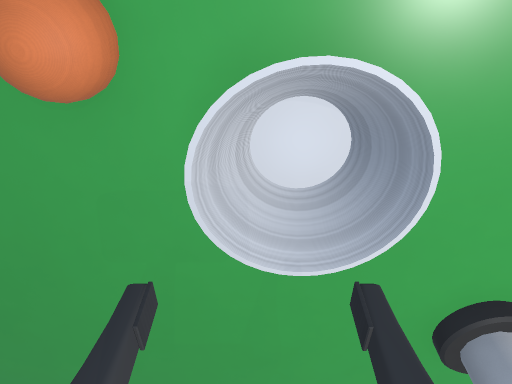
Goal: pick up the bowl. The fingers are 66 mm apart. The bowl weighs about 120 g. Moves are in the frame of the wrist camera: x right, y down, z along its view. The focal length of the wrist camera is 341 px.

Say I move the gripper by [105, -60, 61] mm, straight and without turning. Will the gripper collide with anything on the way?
No.

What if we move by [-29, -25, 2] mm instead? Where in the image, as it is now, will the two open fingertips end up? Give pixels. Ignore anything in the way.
[72, 219] and [265, 219]

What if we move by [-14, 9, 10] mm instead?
[124, 310] and [304, 310]

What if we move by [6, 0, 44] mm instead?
[195, 265] and [337, 265]

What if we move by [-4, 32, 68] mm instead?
[185, 314] and [308, 314]
